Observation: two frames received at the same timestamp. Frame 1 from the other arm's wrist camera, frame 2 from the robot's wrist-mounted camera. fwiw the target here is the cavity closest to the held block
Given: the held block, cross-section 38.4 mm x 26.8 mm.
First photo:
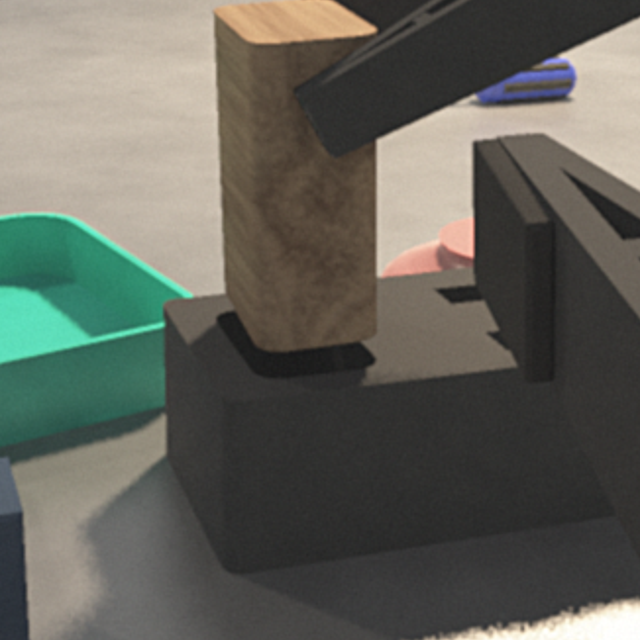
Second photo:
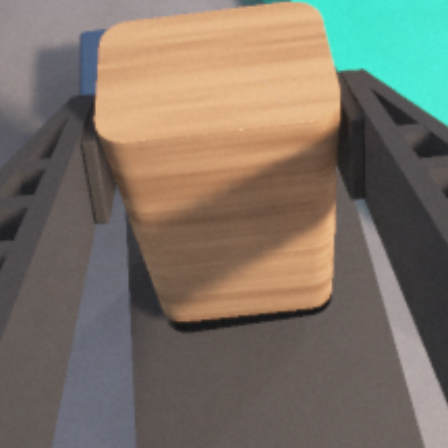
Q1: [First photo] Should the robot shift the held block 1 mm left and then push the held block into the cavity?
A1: Not yet. Tilt the held block's back end 3 deg away from the camera, pivoting on its tip. Turn it 3 deg counterclockwise, as seen from its back end. Then make that move, and push it straight in.
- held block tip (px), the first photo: (297,309)
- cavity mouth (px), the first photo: (292,338)
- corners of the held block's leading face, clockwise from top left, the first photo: (220,283), (330,270), (383,338), (261,354)
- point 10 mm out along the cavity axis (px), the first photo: (293,296)
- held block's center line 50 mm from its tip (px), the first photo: (293,93)
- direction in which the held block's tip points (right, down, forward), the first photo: [0.04, 0.95, 0.31]
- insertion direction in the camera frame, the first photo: [0.01, 0.96, 0.27]
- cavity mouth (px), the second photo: (242,267)
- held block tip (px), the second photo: (242,259)
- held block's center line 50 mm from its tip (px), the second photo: (222,127)
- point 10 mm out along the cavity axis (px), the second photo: (241,248)
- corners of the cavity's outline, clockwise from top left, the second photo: (157,227), (311,205), (337,311), (165,336)
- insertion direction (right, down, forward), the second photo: [0.06, 0.64, 0.77]
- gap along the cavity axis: 7 mm
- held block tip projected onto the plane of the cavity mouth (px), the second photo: (243,271)
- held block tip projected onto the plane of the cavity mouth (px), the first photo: (297,337)
